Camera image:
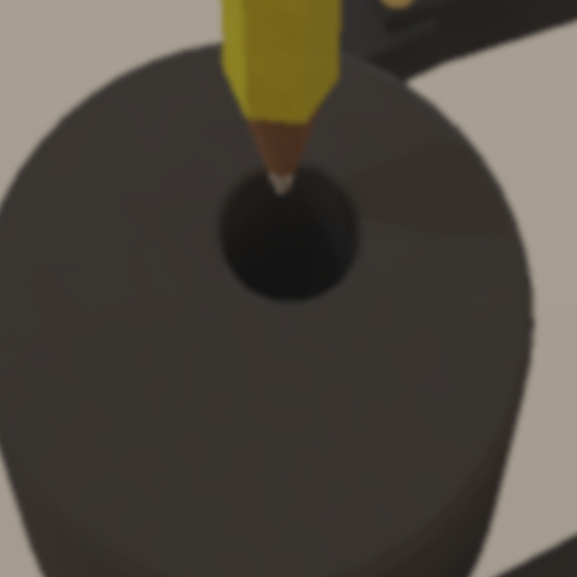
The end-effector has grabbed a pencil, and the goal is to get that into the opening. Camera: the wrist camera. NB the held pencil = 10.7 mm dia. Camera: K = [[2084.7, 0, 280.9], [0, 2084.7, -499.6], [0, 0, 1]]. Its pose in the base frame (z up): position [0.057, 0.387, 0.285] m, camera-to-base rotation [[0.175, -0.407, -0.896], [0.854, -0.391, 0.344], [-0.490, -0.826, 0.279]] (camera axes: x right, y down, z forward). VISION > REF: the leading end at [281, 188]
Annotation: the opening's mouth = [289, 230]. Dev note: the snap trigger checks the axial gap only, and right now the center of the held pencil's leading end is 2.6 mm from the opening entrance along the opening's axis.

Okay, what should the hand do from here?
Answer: Shift the pencil 3.3 mm toward the viewer. Then slide it straight in.
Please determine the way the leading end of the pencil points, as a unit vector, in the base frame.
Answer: [-0.94, 0.00, -0.34]
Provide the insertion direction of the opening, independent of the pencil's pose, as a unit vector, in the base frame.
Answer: [-0.94, 0.00, -0.34]
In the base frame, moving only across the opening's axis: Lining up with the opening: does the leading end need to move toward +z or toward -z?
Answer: -z
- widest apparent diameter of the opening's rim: 140 px
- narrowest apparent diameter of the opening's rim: 136 px
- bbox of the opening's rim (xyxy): [219, 163, 359, 301]
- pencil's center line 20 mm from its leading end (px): [280, 100]
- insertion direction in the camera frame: [0.00, 0.66, 0.75]
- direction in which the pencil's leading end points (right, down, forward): [0.00, 0.67, 0.75]
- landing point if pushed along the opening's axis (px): [281, 199]
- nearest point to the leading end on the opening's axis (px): [289, 220]
